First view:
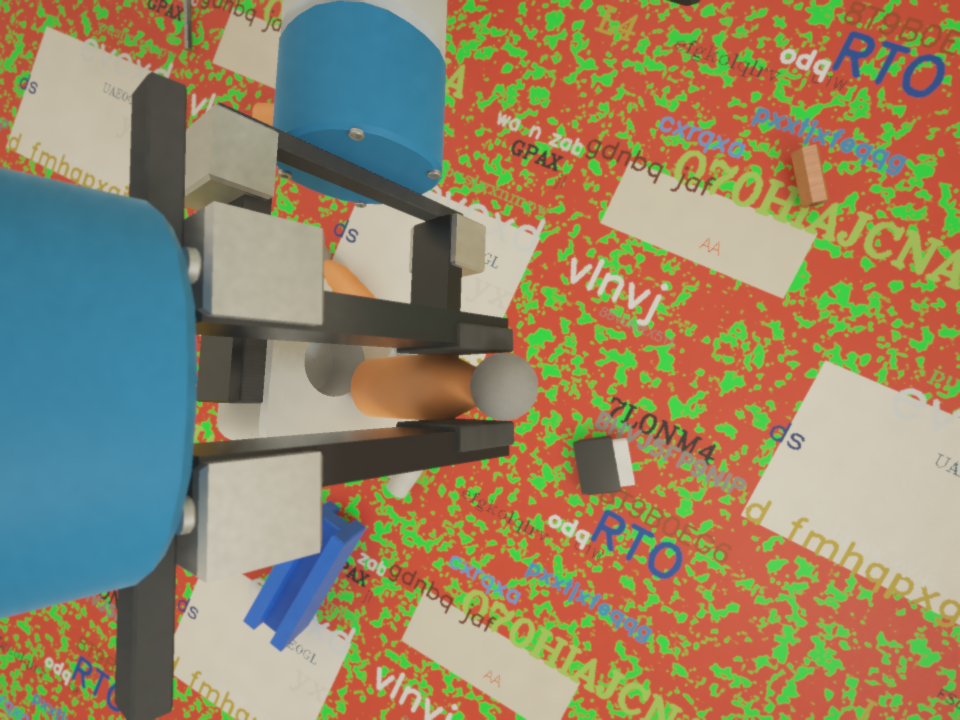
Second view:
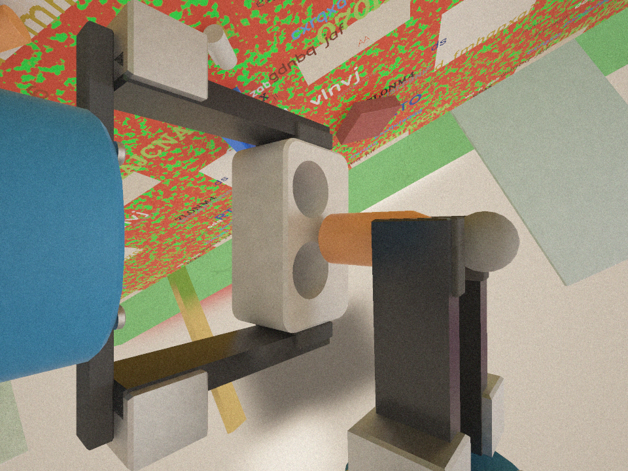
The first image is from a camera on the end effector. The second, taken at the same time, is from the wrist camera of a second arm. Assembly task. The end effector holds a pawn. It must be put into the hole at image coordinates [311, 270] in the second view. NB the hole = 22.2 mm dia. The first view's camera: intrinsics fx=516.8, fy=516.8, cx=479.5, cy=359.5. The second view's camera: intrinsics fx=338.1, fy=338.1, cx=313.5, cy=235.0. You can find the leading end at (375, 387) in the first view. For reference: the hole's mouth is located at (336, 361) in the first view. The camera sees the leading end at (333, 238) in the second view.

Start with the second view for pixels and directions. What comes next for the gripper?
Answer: Tilt the pawn's back end 2° away from the camera, pivoting on its leading end. Shift the pawn 12.7 mm down in the image and 6.4 mm toward the camera. Then slide it straight in.
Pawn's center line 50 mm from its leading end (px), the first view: (490, 386)
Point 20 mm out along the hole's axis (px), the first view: (375, 362)
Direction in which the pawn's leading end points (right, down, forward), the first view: [-0.75, 0.04, 0.66]
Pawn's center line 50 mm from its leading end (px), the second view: (467, 241)
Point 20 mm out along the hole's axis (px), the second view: (356, 273)
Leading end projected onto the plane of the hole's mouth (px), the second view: (322, 238)
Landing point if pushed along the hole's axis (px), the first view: (365, 386)
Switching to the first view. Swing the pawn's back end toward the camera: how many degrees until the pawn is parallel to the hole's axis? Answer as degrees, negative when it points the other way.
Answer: 0
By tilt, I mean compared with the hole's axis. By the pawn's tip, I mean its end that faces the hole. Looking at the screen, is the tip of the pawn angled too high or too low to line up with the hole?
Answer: Too low
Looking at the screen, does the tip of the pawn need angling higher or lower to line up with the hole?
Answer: Higher
